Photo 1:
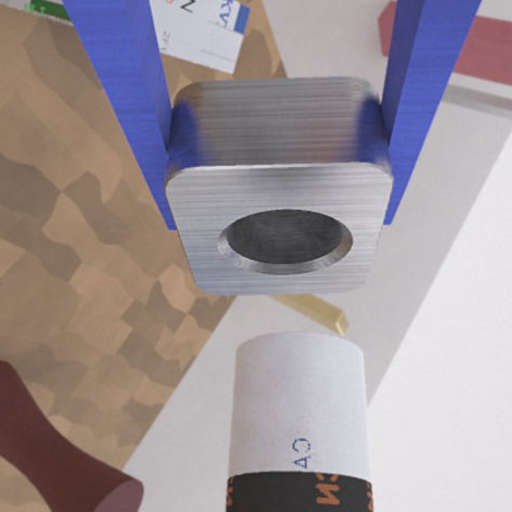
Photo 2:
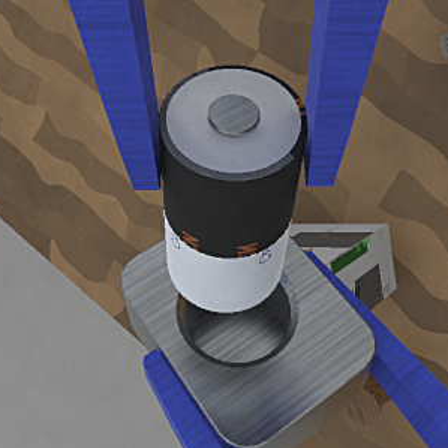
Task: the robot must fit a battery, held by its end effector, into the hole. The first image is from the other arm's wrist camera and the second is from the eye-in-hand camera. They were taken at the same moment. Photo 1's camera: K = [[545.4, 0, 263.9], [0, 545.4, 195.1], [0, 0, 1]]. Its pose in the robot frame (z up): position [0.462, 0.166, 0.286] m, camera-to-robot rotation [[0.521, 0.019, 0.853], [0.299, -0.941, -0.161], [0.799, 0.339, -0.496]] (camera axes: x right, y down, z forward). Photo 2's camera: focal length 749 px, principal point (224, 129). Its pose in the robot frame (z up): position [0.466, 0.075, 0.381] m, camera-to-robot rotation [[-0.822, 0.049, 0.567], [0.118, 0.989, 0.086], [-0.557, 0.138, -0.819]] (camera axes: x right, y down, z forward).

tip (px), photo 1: (298, 354)
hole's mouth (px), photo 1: (285, 245)
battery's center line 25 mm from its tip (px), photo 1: (299, 491)
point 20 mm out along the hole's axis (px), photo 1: (287, 329)
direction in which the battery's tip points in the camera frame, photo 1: [0.03, -0.81, 0.58]
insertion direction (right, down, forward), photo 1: [-0.01, -0.83, 0.56]
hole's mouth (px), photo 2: (237, 307)
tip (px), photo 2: (225, 259)
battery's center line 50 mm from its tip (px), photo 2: (233, 117)
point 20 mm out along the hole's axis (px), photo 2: (236, 269)
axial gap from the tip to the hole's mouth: 24.7 mm
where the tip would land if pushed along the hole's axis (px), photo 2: (227, 307)
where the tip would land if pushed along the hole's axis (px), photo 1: (294, 248)
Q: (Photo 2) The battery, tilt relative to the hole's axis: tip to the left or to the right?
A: left
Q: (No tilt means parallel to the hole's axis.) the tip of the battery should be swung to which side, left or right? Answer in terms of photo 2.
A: right
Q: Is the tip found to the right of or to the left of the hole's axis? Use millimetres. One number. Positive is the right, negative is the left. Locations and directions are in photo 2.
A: -2.6
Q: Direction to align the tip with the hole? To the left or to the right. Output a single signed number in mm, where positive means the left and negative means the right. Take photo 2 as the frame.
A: -2.6
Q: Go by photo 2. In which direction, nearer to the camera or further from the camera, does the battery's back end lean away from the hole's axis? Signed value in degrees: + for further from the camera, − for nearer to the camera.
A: +0.1
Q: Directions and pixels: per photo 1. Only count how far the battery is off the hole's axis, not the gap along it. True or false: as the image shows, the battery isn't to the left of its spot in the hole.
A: True
